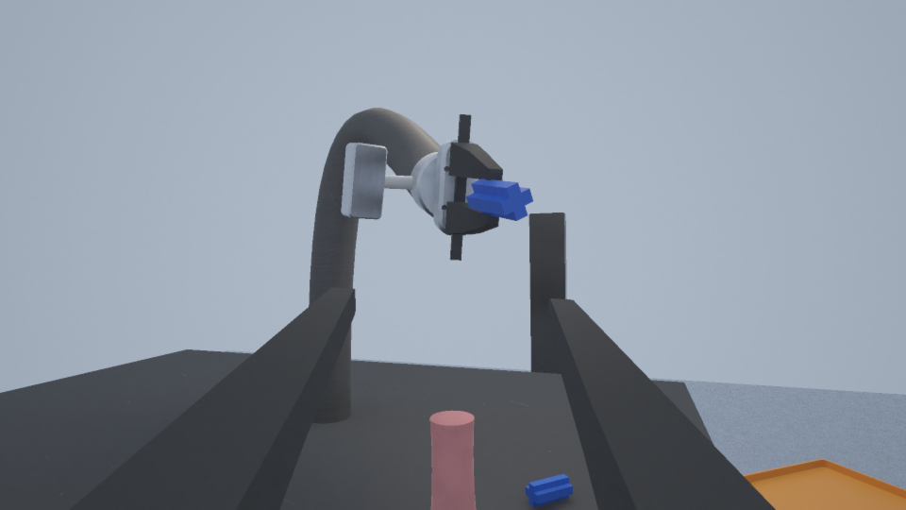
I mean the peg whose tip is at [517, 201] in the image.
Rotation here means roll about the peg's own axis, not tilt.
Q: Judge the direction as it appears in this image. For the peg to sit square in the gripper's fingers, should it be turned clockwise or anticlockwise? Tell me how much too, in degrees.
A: 25 degrees clockwise
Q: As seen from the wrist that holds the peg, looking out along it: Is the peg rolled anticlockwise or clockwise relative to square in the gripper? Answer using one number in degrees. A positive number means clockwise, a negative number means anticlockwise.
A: 25
